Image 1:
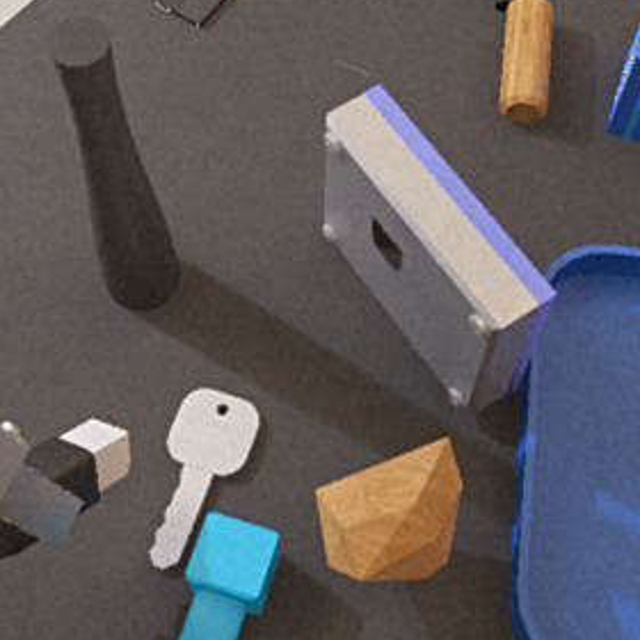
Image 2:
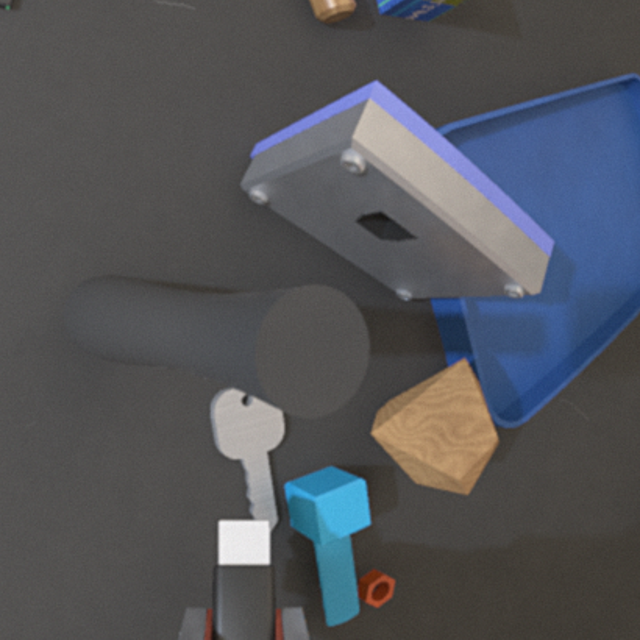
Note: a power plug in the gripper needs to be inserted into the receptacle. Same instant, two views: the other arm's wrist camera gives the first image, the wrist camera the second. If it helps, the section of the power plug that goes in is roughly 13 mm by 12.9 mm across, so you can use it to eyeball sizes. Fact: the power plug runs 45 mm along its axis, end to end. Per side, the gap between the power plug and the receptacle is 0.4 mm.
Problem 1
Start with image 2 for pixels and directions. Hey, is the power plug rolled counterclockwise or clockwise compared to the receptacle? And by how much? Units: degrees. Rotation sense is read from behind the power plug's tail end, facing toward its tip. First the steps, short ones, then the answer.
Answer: Across its tip, its midline runs from (220, 524) to (267, 524)
Matched to the receptacle, that would run from (223, 522) to (263, 526)
So it's rolled about 32° counterclockwise
So: 32 degrees counterclockwise

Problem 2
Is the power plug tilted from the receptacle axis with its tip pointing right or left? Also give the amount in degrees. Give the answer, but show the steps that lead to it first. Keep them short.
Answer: Tip at (244, 524)
30 mm back along its center line: (244, 630)
If it were straight, that would be at (198, 614)
The difference has a component of 47.1 px right
At about 3.7 px/mm, that's 47.1 / 3.7 = 12.7 mm
Its tail end leans asin(12.7 / 30) = 25° that way, so its tip points left
So: 25 degrees left

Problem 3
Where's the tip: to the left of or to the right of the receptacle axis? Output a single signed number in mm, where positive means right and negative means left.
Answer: -1.8

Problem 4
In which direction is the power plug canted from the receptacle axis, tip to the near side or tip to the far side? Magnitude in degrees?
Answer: 21 degrees to the far side

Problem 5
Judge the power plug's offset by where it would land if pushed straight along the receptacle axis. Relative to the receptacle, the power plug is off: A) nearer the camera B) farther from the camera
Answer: B

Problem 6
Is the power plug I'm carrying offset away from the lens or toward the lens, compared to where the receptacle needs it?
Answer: It's offset away from the lens.
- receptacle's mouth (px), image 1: (386, 246)
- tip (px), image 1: (113, 447)
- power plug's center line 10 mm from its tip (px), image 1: (84, 464)
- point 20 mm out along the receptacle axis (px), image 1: (327, 282)
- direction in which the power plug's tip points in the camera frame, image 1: [0.57, -0.31, 0.76]
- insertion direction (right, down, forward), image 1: [0.82, -0.49, 0.29]
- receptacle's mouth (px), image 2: (383, 227)
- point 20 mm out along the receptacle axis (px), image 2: (357, 290)
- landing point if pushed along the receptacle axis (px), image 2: (372, 239)
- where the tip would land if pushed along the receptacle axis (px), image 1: (394, 277)
